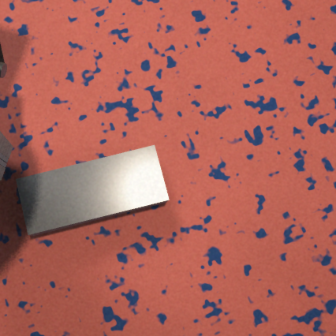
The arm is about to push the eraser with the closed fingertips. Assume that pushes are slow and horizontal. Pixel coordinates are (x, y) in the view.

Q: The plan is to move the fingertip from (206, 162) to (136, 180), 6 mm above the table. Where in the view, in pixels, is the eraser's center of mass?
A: (93, 191)

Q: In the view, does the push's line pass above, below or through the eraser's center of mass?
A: Through it

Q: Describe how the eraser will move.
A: It slides along with almost no turn.
